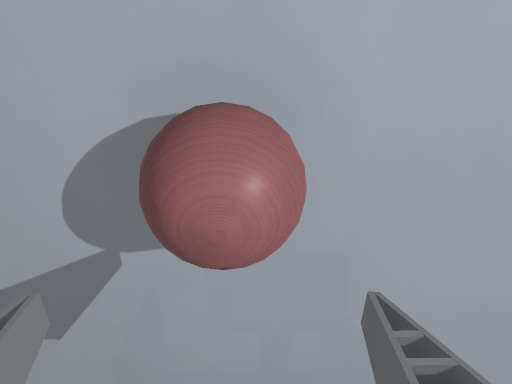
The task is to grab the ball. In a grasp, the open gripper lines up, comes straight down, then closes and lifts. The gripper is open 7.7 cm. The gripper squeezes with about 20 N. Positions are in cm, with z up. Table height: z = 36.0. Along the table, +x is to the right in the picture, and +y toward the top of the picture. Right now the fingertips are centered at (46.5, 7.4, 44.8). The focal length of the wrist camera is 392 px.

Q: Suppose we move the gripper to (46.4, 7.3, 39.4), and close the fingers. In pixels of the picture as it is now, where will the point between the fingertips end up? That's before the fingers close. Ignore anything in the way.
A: (218, 195)

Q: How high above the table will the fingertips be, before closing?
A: 3.4 cm

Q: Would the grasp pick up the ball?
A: Yes

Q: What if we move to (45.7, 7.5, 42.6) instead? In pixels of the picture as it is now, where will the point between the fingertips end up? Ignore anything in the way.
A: (187, 250)

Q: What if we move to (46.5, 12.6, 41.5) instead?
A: (204, 57)

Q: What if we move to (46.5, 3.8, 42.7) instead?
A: (218, 337)
